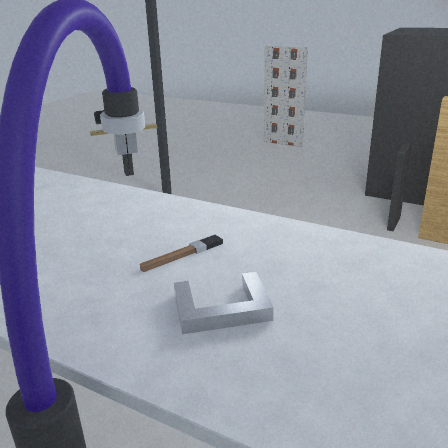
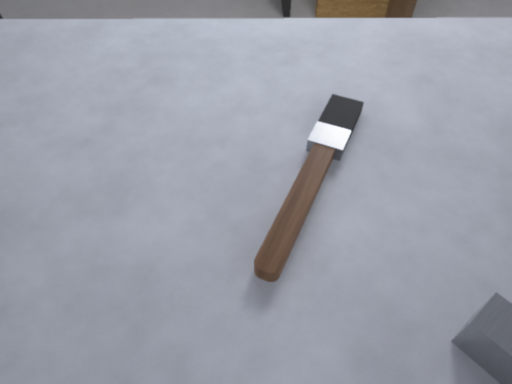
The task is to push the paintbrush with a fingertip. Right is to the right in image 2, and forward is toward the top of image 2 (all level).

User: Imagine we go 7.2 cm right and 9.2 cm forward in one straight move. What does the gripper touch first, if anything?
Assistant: Nothing
